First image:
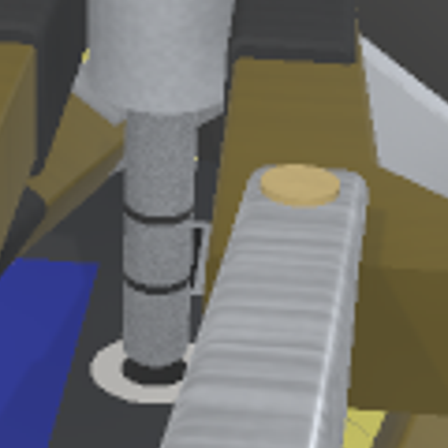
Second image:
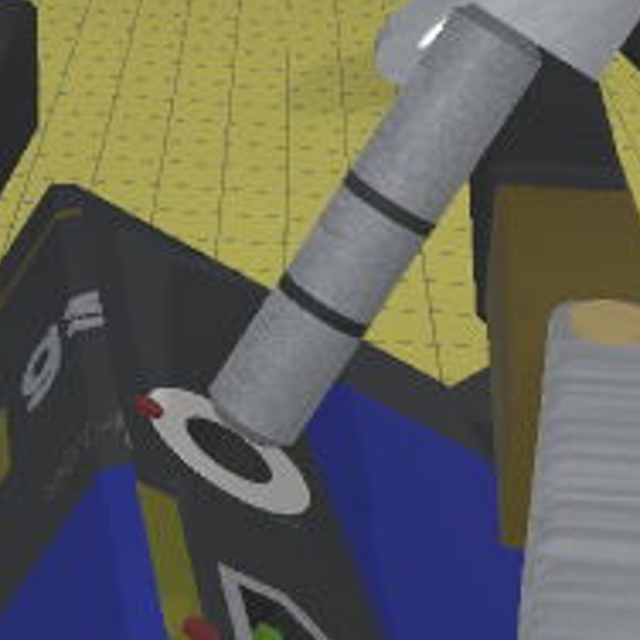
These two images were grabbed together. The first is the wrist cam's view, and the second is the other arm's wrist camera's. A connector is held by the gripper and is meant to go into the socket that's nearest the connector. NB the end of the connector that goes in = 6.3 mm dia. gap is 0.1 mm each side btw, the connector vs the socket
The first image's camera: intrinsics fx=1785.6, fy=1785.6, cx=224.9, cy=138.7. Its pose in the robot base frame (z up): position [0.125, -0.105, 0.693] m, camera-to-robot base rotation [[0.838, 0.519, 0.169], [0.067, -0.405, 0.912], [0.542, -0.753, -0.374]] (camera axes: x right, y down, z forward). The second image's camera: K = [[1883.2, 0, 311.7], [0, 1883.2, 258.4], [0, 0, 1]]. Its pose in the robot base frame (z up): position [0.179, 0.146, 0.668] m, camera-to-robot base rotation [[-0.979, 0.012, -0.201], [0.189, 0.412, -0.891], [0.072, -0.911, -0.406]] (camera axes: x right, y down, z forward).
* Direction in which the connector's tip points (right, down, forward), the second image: [-0.53, 0.83, 0.17]
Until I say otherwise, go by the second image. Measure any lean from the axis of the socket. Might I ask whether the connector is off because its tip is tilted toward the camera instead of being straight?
Yes
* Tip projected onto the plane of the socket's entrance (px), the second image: (228,449)
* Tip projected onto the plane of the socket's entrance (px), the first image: (154,369)
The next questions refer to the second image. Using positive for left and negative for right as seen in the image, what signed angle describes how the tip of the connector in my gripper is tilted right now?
-2°
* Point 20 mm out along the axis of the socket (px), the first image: (161,183)
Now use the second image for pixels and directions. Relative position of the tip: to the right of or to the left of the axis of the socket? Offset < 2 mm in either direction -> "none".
none
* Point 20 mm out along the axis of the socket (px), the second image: (408,196)
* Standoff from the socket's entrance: 1.8 mm
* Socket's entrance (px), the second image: (228,449)
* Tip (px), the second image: (244,427)
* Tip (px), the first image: (155,353)
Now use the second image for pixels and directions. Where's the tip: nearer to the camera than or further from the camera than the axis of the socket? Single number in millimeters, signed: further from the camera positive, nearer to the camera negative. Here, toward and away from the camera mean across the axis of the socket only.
0.1
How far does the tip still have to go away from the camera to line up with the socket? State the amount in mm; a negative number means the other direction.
-0.1
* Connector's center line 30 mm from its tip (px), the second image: (506,22)
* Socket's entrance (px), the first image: (154,369)
